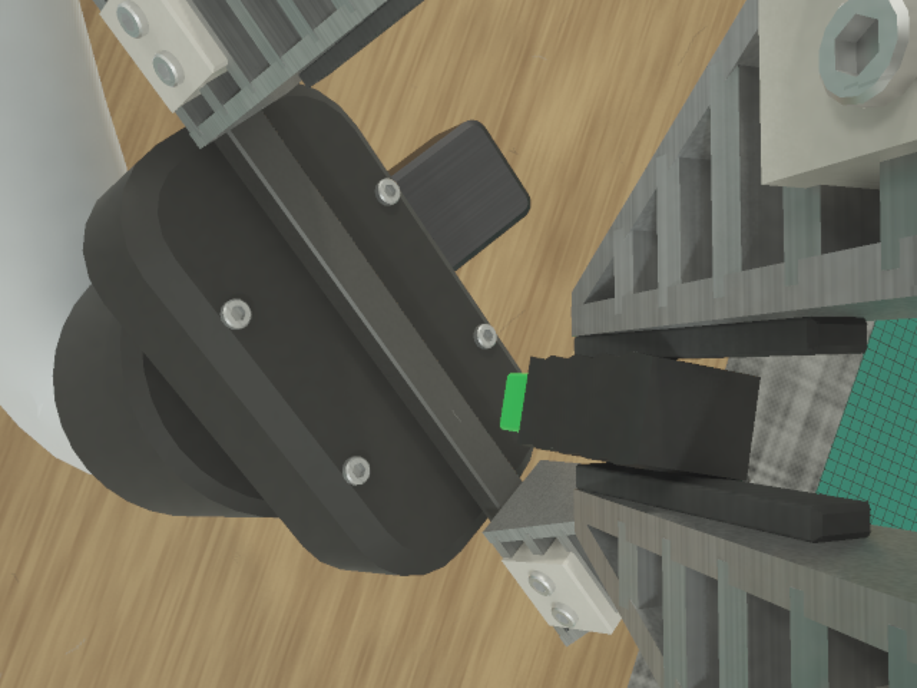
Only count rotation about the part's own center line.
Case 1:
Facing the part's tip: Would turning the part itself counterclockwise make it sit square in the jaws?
No
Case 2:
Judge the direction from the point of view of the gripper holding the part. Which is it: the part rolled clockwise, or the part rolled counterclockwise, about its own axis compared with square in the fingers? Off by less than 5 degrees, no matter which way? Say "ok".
Clockwise
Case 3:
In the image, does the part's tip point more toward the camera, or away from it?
Away
